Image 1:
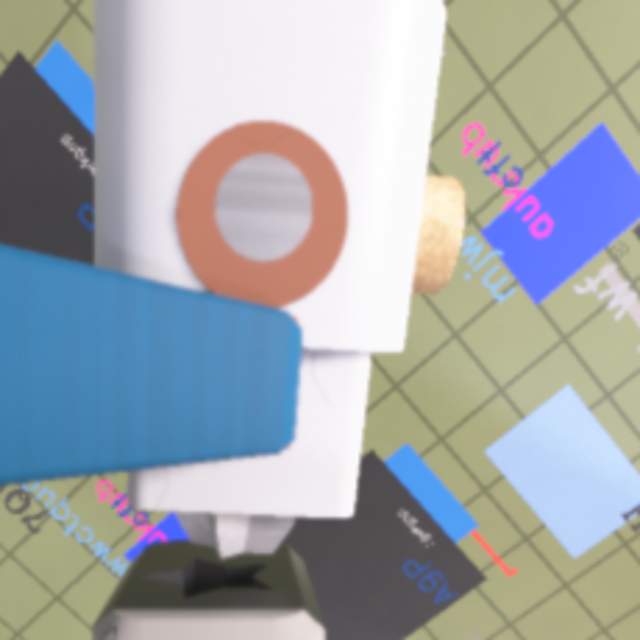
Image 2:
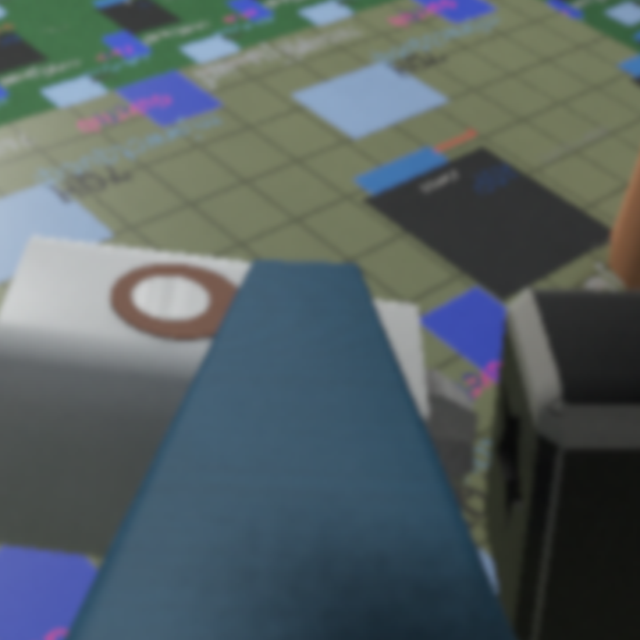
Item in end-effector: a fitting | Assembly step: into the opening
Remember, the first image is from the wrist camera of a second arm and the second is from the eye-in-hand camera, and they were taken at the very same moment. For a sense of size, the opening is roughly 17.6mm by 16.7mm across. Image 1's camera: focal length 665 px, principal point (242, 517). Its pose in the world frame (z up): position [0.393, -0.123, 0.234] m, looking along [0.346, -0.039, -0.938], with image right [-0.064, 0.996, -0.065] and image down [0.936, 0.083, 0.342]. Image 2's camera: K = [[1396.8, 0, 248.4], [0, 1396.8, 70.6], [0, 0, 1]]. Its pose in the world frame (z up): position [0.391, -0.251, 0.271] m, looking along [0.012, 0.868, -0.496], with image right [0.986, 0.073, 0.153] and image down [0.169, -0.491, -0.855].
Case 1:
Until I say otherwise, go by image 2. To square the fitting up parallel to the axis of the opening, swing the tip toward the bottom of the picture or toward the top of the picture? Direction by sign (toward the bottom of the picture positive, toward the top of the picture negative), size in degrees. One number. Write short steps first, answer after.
Tip at (470, 441)
50 mm back along its center line: (50, 389)
If it were straight, that would be at (47, 438)
The difference has a component of 49.4 px toward the top of the picture
At about 8.71 px/mm, that's 49.4 / 8.71 = 5.7 mm
Its tail end leans asin(5.7 / 50) = 7° that way, so its tip points toward the bottom of the picture
Final answer: -7

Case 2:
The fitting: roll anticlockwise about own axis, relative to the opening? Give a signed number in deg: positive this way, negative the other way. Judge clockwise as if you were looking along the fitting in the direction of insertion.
3

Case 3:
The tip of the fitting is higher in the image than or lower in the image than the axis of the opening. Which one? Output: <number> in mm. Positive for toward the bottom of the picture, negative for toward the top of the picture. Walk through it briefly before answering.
Tip at (470, 441), opening at (509, 456)
Gap along the axis ≈ 4.2 mm
Pushed straight in, it lands at (505, 441)
Its miss has a component of 15.2 px toward the top of the picture
Scale that way ≈ 8.83 px/mm
Offset = 15.2 / 8.83 = 1.7 mm
Final answer: -1.7

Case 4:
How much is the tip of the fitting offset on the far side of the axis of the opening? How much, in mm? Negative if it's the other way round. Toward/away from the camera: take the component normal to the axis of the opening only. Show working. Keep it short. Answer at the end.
Image 2: tip at (470, 441), opening at (509, 456)
Image 1: tip at (234, 543), opening at (212, 576)
Let g be the gap along the axis, d the offset away from image 2's camera, and s the offset downward in image 2
s ≈ -1.7 mm
In image 2 it looks 4.6 mm out along the axis: 0.98 g + 0.18 d = 4.6
In image 1 it looks 2.8 mm across the axis (right is positive): 0.78 d - 0.63 s = 2.8
Solving: g = 4.3 mm, d = 2.2 mm
Final answer: 2.2
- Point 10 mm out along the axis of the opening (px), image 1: (212, 498)
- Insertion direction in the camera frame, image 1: [0.00, 0.98, 0.20]
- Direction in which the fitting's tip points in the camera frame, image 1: [-0.06, 0.95, 0.30]
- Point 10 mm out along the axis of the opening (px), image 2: (424, 456)
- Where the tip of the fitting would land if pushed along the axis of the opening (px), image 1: (234, 575)
